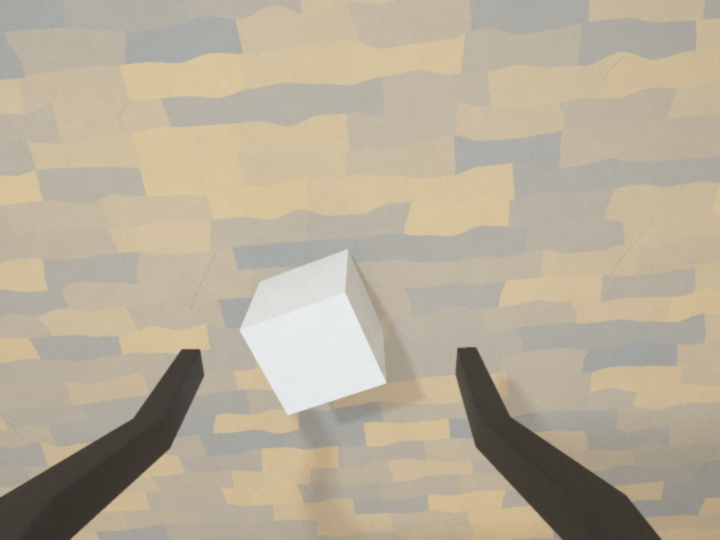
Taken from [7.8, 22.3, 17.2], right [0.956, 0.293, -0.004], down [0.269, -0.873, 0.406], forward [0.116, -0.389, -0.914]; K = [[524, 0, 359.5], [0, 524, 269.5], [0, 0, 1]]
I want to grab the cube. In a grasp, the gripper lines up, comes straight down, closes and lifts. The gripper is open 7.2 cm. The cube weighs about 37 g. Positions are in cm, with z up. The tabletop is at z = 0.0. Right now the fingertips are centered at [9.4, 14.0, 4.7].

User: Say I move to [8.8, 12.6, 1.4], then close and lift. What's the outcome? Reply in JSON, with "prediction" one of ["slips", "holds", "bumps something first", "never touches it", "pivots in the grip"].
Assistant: {"prediction": "holds"}
